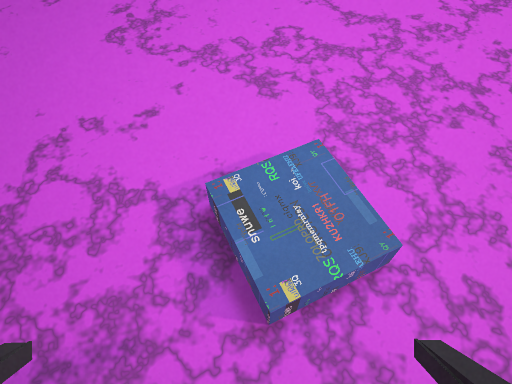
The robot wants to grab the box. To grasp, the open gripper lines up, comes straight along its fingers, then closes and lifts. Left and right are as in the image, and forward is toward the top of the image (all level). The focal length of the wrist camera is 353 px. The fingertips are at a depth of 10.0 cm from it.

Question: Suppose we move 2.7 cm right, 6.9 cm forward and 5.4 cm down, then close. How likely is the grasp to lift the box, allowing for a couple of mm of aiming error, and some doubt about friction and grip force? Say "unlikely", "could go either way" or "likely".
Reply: likely

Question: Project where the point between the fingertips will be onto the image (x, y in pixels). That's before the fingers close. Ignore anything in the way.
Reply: (290, 224)

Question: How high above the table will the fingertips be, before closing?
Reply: 1.3 cm
